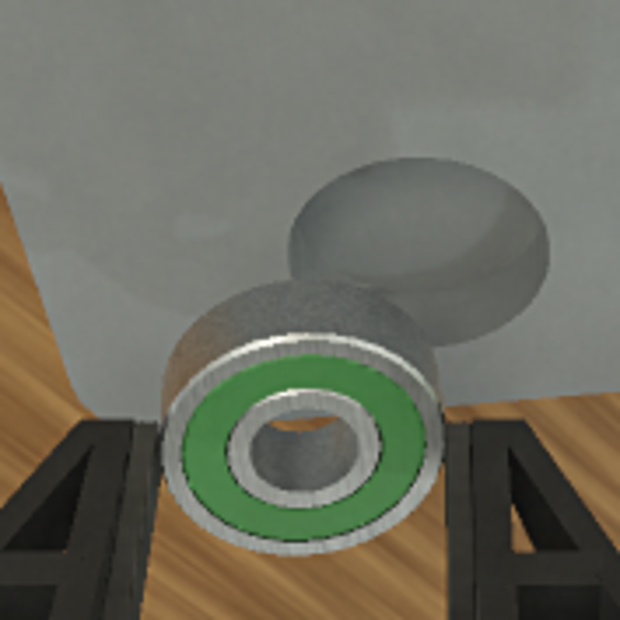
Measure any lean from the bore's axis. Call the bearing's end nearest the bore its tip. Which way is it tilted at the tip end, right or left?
left
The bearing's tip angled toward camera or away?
away
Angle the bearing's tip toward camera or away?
toward
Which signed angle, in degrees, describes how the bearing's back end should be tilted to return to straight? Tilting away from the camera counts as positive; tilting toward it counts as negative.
+7.7°
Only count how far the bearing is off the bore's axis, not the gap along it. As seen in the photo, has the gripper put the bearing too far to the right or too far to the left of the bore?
It has put it too far to the left.
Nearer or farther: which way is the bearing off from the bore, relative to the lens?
Farther
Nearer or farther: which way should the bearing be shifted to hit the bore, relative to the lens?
Nearer
